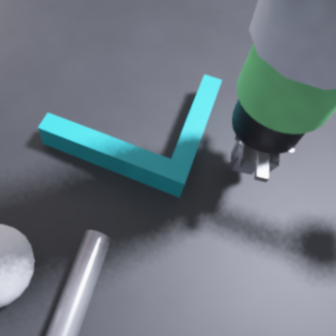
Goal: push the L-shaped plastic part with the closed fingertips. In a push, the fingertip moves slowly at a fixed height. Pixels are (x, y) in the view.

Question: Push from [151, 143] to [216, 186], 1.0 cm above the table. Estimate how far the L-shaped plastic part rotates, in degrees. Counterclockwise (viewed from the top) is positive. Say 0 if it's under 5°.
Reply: 0

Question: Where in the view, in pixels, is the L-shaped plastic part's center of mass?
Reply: [149, 141]
